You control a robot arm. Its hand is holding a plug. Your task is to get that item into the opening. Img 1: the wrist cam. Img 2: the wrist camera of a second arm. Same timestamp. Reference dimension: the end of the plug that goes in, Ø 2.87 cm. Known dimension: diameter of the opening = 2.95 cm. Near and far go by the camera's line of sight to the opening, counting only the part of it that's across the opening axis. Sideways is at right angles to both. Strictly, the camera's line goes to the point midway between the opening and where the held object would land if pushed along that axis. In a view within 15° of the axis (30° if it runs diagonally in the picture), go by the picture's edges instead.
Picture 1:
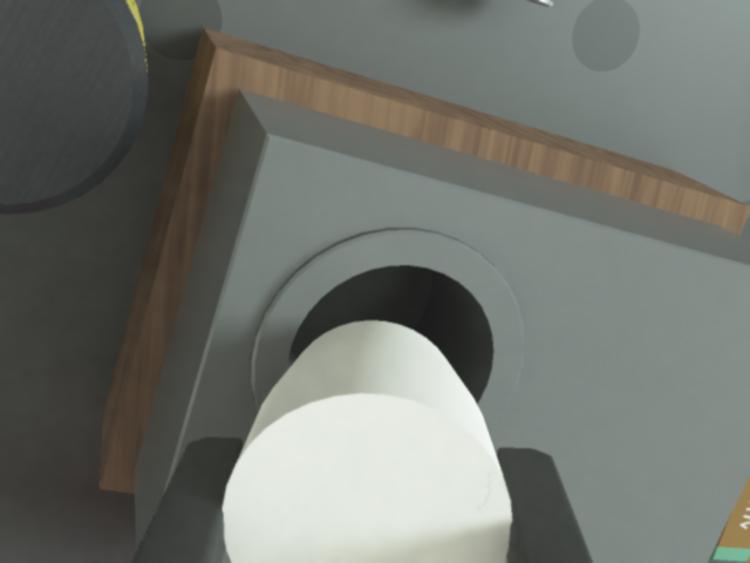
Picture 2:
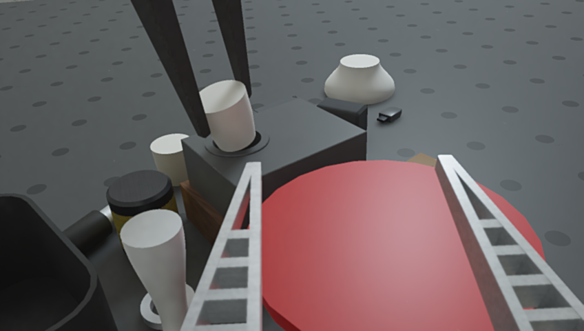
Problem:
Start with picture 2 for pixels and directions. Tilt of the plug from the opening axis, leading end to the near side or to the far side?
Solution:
far side
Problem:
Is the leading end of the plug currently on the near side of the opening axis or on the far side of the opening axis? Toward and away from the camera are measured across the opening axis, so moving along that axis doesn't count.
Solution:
near side
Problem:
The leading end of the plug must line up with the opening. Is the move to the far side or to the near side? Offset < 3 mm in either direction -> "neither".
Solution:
far side
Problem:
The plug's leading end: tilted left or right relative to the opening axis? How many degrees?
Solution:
right, 12 degrees
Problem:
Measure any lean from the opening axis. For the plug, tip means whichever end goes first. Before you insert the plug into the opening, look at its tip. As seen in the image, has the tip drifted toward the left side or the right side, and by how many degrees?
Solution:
The right side, 12 degrees
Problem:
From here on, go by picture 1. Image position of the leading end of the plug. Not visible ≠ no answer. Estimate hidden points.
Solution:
[372, 400]
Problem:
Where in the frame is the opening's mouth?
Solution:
[392, 365]
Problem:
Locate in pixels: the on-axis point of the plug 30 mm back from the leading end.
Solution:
[366, 523]
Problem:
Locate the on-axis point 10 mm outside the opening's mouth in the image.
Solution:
[412, 399]
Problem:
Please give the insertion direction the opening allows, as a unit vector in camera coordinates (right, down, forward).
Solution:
[-0.23, -0.35, 0.91]
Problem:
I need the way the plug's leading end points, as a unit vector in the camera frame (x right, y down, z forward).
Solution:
[0.02, -0.31, 0.95]
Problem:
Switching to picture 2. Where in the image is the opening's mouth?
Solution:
[237, 139]
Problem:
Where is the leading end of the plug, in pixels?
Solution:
[236, 138]
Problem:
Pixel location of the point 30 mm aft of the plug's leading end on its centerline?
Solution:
[219, 96]
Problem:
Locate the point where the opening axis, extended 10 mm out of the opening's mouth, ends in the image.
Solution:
[235, 124]
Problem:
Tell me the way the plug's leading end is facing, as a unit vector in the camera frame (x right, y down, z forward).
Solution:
[0.24, 0.73, 0.65]
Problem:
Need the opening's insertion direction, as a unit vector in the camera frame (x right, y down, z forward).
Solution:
[0.05, 0.85, 0.52]
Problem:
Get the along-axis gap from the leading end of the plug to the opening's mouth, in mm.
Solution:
3 mm
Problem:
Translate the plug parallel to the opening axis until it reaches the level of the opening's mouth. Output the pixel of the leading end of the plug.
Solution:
[237, 143]
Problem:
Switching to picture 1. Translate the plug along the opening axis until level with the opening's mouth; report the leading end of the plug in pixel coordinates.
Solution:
[367, 390]
